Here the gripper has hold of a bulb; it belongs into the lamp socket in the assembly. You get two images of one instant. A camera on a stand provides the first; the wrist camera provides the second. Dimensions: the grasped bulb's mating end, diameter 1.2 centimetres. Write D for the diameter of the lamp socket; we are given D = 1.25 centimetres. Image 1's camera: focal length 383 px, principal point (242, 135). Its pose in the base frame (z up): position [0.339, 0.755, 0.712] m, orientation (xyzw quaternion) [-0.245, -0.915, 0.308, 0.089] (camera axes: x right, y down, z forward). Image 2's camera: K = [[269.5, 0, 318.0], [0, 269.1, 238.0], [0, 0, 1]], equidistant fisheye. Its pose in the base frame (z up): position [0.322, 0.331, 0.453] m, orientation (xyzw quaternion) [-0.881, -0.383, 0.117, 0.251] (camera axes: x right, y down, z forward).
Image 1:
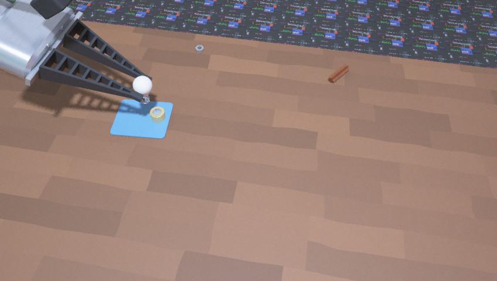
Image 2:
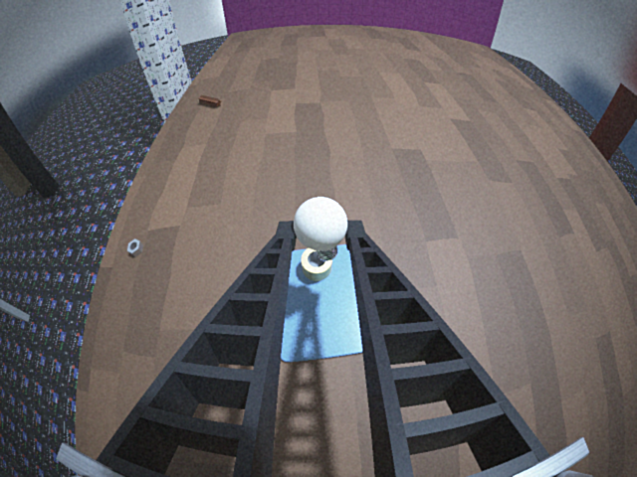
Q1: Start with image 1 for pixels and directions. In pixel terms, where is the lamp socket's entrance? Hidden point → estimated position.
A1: (157, 111)
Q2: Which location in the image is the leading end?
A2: (145, 101)
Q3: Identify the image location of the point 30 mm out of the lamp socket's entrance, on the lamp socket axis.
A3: (153, 97)
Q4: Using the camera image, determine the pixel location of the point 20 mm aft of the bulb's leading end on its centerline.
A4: (143, 89)
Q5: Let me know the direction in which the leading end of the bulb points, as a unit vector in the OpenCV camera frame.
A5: [-0.05, 0.71, 0.71]
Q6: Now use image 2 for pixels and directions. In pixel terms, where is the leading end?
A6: (327, 252)
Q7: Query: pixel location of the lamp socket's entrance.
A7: (316, 259)
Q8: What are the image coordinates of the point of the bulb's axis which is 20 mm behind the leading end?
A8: (322, 232)
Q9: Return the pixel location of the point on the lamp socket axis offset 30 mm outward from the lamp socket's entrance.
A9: (315, 234)
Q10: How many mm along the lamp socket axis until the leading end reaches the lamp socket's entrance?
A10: 26.7 mm
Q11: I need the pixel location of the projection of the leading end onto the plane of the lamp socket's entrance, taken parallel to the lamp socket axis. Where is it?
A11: (326, 272)
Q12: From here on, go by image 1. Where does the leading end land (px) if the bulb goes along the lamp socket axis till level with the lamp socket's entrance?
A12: (148, 113)
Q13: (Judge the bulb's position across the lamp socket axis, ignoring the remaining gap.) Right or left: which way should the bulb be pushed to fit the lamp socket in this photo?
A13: It should be pushed to the right.
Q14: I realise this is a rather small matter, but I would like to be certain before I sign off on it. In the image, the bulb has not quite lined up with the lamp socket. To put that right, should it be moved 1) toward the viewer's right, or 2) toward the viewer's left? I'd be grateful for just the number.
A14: 1
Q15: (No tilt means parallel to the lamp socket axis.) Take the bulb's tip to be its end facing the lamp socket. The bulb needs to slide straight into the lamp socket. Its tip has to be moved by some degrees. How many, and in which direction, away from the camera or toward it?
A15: 7 degrees, away from the camera.
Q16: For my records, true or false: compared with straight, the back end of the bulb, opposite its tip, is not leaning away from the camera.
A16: False
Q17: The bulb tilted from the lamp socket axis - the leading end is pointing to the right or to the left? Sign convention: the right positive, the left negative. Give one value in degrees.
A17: -5
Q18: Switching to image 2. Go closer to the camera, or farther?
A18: Farther.
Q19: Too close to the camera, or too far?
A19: Too close.
